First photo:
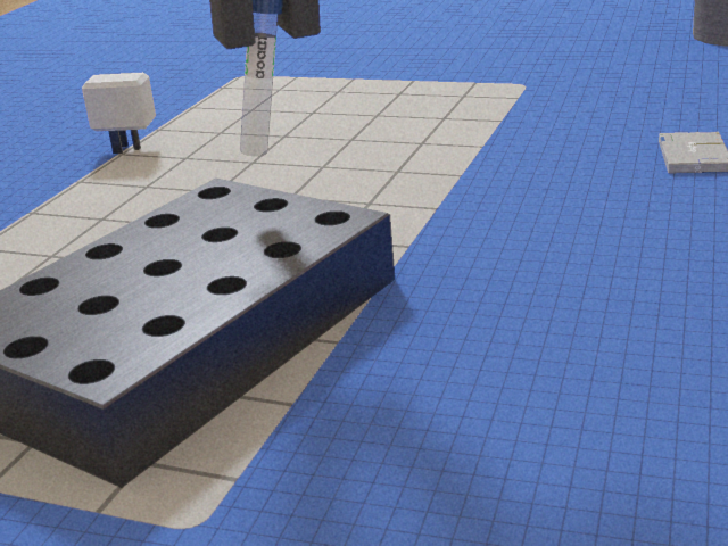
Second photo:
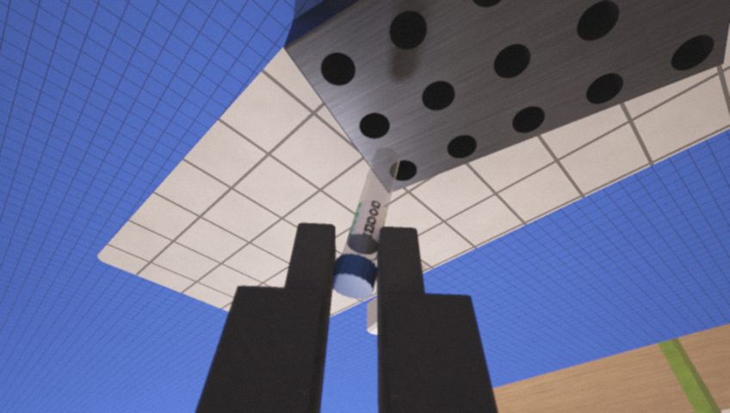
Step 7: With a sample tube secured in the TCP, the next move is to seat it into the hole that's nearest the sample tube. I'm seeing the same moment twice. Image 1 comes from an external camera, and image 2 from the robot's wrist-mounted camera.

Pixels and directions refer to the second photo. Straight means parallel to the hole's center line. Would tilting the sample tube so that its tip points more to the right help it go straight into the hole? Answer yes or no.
no
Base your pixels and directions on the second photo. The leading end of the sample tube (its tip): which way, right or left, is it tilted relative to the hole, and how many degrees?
Right, 12.1°
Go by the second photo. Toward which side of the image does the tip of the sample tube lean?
Right
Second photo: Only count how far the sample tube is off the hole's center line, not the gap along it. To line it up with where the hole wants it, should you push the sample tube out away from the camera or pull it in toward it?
Push out
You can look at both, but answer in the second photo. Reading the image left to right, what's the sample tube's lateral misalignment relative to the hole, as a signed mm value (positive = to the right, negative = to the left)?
+5.4 mm
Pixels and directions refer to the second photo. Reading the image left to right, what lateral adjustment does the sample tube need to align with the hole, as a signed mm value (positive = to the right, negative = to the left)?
-5.4 mm
